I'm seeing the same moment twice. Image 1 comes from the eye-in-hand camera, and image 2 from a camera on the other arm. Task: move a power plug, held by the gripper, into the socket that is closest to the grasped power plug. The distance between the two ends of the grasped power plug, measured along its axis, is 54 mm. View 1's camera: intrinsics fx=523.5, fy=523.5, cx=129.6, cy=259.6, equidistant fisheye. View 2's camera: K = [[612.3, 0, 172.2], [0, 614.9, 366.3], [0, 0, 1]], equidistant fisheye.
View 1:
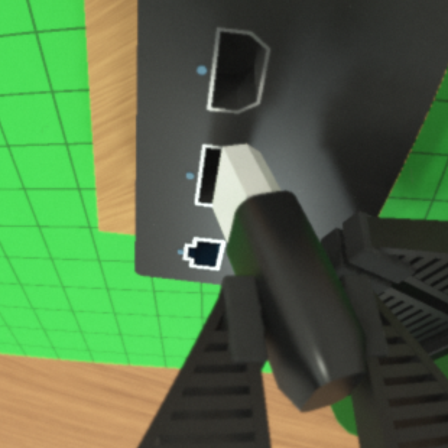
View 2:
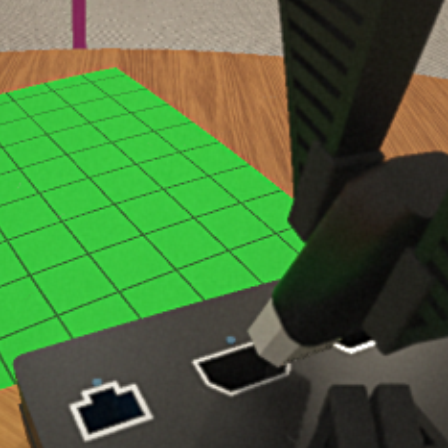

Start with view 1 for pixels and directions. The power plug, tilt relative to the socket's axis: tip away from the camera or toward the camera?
Toward
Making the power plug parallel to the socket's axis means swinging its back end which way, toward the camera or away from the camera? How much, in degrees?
Toward, 2.9°
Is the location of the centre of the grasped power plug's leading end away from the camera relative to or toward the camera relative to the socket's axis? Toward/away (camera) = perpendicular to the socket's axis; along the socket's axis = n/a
Toward
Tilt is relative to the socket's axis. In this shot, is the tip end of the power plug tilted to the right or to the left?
It's tilted to the left.
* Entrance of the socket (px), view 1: (220, 178)
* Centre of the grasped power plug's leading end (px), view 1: (235, 175)
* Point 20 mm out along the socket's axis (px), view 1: (218, 240)
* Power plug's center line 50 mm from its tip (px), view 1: (324, 372)
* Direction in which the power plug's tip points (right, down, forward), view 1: [-0.21, -0.79, 0.58]
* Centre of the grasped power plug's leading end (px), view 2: (295, 338)
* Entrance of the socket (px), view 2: (247, 365)
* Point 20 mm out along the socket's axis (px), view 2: (262, 297)
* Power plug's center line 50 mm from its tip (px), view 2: (419, 199)
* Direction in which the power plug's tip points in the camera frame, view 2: [-0.19, 0.36, 0.91]
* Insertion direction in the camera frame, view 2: [-0.05, 0.64, 0.76]
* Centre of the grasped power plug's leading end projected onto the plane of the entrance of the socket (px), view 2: (288, 362)
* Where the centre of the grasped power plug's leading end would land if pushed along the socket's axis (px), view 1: (235, 153)
